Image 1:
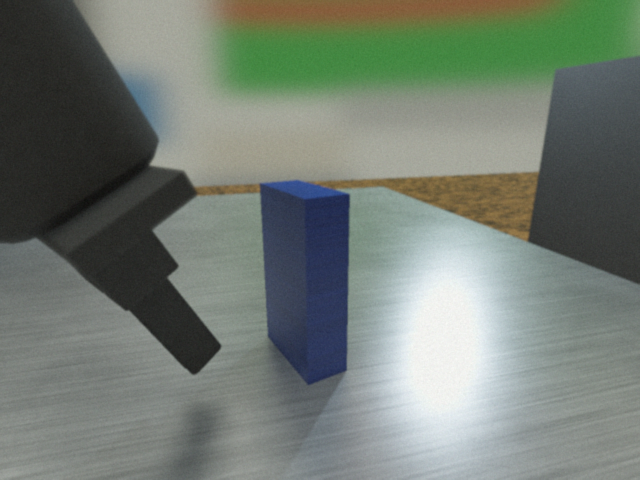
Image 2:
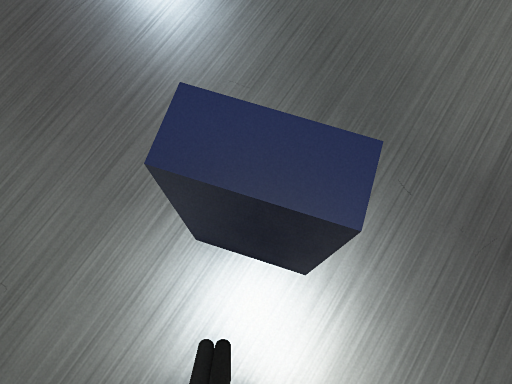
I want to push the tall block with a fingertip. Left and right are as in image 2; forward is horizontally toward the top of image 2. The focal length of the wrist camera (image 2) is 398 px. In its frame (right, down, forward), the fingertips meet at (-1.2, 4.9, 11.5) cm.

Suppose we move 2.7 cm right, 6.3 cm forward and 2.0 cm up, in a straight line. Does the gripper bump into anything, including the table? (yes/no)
yes

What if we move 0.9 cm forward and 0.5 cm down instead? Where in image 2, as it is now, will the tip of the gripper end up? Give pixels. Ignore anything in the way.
(217, 326)

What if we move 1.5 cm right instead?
(266, 362)

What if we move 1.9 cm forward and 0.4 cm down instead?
(218, 292)
